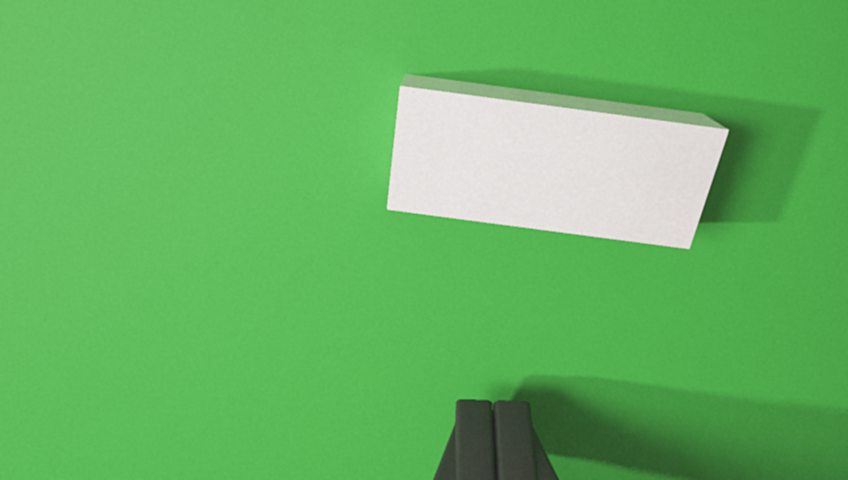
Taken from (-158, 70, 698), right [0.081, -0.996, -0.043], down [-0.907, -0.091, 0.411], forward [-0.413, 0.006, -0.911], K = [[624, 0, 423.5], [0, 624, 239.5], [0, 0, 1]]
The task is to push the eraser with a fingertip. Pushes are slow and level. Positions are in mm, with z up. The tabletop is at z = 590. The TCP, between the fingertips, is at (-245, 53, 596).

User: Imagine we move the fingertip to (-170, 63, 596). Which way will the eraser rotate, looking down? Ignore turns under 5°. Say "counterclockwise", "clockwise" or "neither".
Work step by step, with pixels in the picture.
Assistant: The push goes from (490, 429) to (490, 43).
In the picture, it goes mostly up.
The center of mass is at (546, 160).
The push's line passes left of the center of mass.
Pushing up, left of the center of mass, turns it clockwise.
Answer: clockwise
